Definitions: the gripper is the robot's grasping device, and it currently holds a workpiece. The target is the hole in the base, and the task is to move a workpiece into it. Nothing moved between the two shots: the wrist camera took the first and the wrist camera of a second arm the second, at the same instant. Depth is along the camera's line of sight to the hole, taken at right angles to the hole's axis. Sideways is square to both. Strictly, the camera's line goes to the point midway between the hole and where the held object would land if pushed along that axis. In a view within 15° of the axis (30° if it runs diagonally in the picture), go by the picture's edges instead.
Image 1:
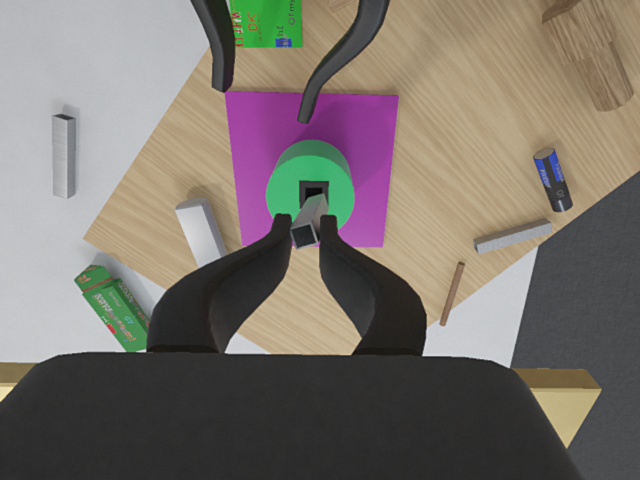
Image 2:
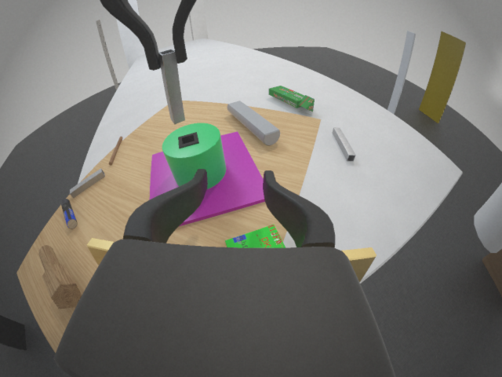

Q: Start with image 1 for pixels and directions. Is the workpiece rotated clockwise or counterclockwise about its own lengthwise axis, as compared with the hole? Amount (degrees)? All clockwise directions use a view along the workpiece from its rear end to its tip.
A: counterclockwise, 18°

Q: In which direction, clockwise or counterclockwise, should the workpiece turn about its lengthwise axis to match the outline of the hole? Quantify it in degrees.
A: clockwise, 18°

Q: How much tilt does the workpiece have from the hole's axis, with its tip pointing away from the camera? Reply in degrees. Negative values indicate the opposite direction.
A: +9

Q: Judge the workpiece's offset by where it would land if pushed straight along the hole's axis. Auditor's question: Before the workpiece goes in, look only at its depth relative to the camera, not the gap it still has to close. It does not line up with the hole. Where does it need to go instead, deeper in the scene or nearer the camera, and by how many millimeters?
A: Deeper in the scene, 4.5 mm

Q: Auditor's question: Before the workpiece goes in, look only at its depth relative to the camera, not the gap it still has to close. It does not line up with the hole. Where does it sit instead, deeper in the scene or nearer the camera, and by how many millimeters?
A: Nearer the camera, 4.5 mm

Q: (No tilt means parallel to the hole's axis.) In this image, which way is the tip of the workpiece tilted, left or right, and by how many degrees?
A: Right, 5 degrees

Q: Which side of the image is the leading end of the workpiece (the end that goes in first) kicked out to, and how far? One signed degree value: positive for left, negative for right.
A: -5°

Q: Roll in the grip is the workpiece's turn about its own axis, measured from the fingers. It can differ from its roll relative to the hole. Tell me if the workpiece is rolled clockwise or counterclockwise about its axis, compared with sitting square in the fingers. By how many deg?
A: counterclockwise, 19°
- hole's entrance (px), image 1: (313, 195)
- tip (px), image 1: (318, 203)
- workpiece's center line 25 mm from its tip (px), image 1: (313, 215)
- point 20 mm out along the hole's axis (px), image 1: (312, 207)
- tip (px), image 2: (177, 119)
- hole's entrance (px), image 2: (188, 139)
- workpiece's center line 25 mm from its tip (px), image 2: (173, 93)
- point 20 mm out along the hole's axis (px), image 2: (182, 120)
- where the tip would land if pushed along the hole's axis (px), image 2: (184, 142)
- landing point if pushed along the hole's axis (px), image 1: (319, 189)

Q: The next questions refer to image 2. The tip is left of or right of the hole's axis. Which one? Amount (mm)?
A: left, 3.7 mm

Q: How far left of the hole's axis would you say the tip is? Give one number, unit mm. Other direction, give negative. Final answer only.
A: +3.7
